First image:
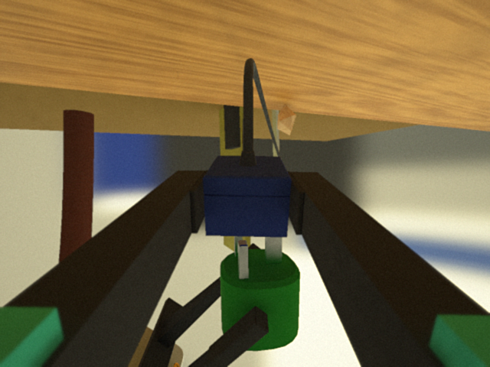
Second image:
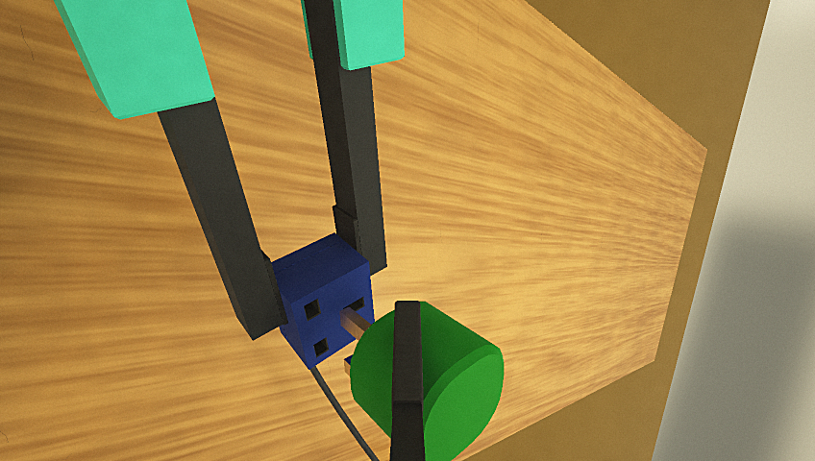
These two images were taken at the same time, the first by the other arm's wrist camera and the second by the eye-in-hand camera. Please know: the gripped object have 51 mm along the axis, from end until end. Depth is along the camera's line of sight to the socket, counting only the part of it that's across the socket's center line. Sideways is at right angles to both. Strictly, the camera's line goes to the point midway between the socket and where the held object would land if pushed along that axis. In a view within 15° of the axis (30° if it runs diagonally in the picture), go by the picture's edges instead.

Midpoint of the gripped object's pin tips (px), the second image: (366, 329)

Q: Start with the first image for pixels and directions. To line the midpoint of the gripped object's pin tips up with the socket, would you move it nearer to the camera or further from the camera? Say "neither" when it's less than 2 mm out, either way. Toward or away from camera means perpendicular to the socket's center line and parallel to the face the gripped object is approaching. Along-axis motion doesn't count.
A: Nearer

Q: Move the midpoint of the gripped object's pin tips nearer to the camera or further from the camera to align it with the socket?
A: Nearer
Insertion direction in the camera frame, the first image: [0.01, -0.95, -0.31]
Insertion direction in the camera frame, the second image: [-0.65, -0.45, 0.61]
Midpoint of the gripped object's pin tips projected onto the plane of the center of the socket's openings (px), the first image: (259, 213)
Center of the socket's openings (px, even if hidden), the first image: (247, 215)

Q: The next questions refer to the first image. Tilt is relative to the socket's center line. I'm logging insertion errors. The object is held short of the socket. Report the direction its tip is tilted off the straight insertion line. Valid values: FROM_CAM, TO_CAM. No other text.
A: FROM_CAM

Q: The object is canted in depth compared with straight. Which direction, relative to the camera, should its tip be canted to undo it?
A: Toward the camera
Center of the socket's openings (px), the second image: (338, 316)

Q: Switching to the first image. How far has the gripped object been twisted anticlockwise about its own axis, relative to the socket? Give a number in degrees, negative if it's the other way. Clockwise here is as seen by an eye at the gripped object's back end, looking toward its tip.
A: -9
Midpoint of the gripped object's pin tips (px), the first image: (259, 232)
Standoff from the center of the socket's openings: 10.4 mm
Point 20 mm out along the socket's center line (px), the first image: (246, 251)
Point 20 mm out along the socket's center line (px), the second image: (368, 348)
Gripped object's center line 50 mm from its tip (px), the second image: (463, 408)
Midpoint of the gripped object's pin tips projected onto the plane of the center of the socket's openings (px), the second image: (351, 313)
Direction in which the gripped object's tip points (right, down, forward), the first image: [-0.01, -0.99, -0.16]
